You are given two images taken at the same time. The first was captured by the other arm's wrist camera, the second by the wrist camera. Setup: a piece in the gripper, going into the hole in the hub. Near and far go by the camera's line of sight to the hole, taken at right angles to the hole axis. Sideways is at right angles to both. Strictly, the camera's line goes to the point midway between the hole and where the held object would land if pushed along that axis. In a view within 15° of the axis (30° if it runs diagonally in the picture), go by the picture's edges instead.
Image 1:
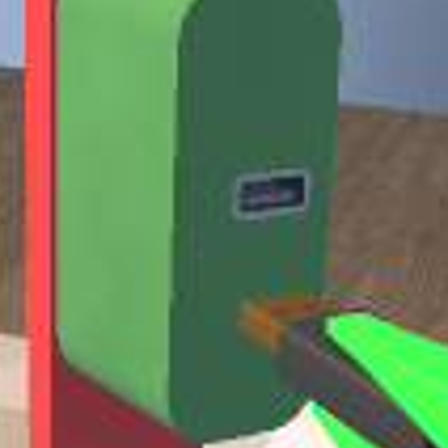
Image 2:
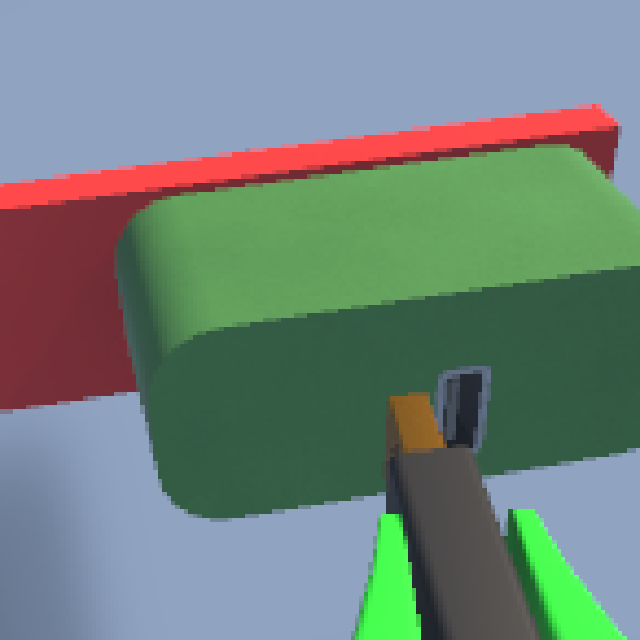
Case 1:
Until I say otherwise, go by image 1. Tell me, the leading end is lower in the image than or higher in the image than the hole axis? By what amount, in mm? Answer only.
Lower, 15.9 mm
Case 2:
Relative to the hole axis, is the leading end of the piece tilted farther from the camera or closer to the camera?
Closer
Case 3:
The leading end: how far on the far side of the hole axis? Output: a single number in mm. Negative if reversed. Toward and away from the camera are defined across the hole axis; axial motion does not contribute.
-3.1
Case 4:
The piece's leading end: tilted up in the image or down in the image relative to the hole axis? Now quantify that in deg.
Up, 5 deg
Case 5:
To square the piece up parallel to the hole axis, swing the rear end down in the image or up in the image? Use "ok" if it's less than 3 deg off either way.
Up
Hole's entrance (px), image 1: (272, 194)
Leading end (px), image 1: (271, 308)
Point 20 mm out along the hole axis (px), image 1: (348, 226)
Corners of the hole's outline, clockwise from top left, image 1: (240, 182), (305, 174), (303, 205), (238, 213)
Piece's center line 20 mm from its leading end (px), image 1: (351, 362)
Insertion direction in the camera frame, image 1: [-0.59, -0.40, 0.70]
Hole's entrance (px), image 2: (460, 413)
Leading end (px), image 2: (404, 436)
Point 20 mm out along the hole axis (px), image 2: (516, 509)
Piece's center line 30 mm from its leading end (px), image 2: (462, 627)
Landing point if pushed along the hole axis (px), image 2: (368, 365)
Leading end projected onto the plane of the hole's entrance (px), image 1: (216, 280)
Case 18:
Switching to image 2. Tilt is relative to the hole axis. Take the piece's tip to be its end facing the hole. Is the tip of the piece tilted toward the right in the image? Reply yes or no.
yes
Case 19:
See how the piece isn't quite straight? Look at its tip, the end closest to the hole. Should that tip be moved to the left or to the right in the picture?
Left
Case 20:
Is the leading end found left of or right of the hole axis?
Left
